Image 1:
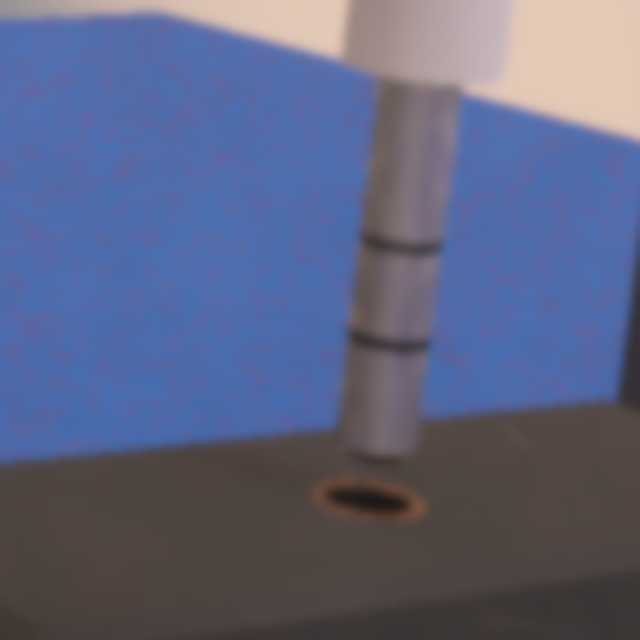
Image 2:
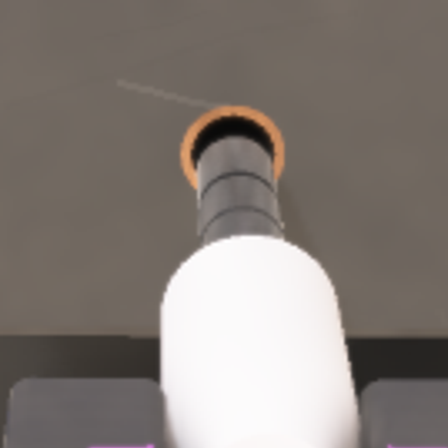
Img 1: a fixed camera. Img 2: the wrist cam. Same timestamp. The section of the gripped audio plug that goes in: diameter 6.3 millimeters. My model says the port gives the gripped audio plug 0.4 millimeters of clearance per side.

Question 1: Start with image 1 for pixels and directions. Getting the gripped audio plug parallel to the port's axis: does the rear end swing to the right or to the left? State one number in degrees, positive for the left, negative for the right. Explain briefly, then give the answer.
Tip at (374, 454)
30 mm back along its center line: (422, 69)
If it were straight, that would be at (422, 69)
The difference has a component of 0.0 px to the right
At about 13.47 px/mm, that's 0.0 / 13.47 = 0.0 mm
Its rear end leans asin(0.0 / 30) = 0° that way
Answer: 0

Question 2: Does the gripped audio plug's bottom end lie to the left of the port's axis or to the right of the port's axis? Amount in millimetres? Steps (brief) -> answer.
Tip at (374, 454), port at (368, 500)
Gap along the axis ≈ 3.7 mm
Pushed straight in, it lands at (368, 500)
Its miss has a component of 0.0 px to the right
Scale that way ≈ 13.08 px/mm
Offset = 0.0 / 13.08 = 0.0 mm
Answer: 0.0 mm

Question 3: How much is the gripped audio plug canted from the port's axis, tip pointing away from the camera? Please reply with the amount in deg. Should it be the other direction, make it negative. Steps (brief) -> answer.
Tip at (374, 454)
30 mm back along its center line: (422, 69)
If it were straight, that would be at (422, 69)
The difference has a component of 0.0 px further from the camera
At about 2.23 px/mm, that's 0.0 / 2.23 = 0.0 mm
Its rear end leans asin(0.0 / 30) = 0° that way
Answer: 0

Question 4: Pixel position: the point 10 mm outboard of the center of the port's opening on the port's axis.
(383, 375)

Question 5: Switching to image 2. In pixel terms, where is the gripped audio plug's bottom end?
(234, 169)

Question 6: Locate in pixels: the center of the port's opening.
(233, 154)

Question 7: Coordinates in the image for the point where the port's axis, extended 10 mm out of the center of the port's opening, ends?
(237, 197)

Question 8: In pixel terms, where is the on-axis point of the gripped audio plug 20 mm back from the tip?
(244, 262)

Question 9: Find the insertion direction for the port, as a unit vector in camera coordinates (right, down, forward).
[-0.03, -0.42, 0.91]

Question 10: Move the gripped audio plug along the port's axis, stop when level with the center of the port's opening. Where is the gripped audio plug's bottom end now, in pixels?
(233, 154)
